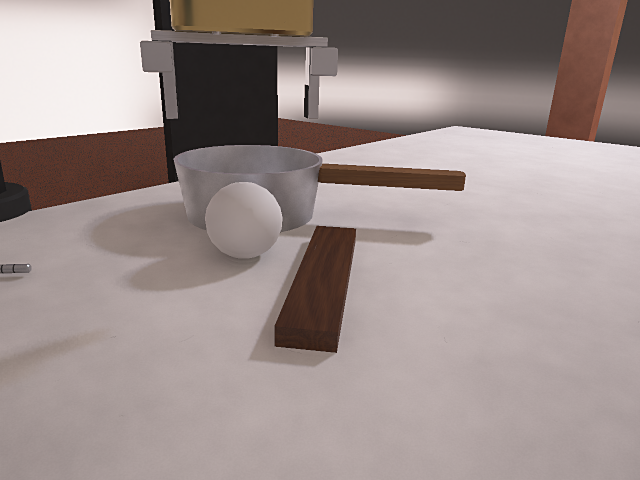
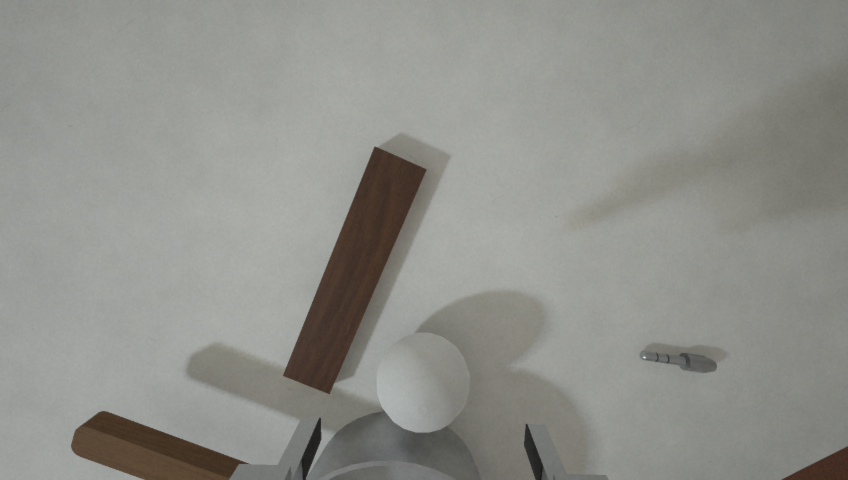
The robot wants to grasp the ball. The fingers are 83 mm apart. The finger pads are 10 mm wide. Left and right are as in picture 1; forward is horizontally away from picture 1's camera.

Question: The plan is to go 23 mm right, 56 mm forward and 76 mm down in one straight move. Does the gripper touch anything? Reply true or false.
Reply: true
